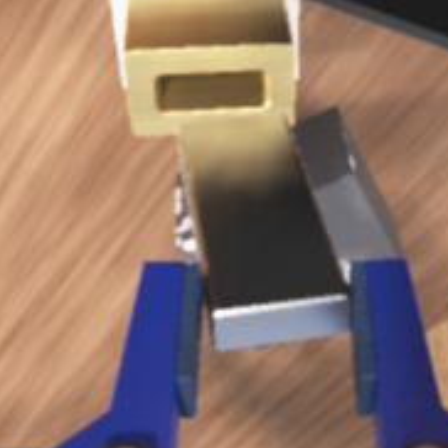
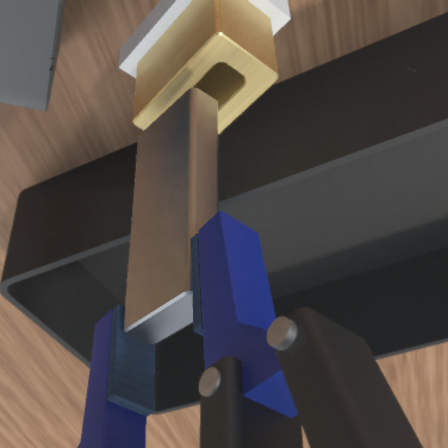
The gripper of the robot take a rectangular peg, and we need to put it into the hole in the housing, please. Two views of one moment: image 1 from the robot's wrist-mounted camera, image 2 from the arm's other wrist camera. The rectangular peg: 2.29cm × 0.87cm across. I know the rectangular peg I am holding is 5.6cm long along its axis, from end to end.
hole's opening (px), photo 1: (211, 92)
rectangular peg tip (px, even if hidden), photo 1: (232, 135)
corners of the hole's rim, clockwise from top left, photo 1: (152, 76), (267, 70), (268, 108), (156, 114)
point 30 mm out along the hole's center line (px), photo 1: (216, 182)
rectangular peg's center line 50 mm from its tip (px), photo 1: (275, 298)
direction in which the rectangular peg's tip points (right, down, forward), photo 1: [-0.18, -0.64, 0.75]
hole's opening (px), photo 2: (203, 101)
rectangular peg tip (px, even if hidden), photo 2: (177, 119)
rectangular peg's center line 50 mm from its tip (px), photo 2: (170, 294)
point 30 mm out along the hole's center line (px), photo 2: (205, 184)
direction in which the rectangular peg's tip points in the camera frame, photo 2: [0.03, -0.83, 0.55]
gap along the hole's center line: 7.8 mm
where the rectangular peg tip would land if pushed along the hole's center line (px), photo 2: (177, 99)
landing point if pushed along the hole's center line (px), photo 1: (231, 114)
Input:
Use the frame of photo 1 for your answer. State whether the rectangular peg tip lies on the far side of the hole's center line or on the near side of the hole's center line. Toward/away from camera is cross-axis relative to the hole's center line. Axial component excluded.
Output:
far side
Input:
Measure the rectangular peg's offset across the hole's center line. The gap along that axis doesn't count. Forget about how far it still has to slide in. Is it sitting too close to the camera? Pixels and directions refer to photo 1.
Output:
No
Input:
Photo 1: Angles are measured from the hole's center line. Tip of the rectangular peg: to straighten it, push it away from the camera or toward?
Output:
Toward
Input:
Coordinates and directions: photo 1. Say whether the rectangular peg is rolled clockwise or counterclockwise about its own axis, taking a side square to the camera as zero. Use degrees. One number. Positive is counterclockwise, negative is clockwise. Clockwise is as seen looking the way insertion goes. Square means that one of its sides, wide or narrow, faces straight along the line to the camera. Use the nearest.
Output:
-10.1
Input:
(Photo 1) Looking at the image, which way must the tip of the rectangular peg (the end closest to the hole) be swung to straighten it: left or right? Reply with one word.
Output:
right
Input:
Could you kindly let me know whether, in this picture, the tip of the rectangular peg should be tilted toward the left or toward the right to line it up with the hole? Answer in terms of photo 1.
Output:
The tip should be tilted toward the right.
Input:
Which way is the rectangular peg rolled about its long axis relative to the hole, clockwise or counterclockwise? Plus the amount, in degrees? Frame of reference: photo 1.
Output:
0.0°
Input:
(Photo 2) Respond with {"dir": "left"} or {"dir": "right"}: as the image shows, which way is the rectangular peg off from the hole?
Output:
{"dir": "left"}
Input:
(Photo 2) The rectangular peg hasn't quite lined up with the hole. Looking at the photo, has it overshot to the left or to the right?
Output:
It has overshot to the left.
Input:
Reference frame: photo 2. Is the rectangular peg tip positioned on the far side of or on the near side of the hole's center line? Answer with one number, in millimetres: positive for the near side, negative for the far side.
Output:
0.5
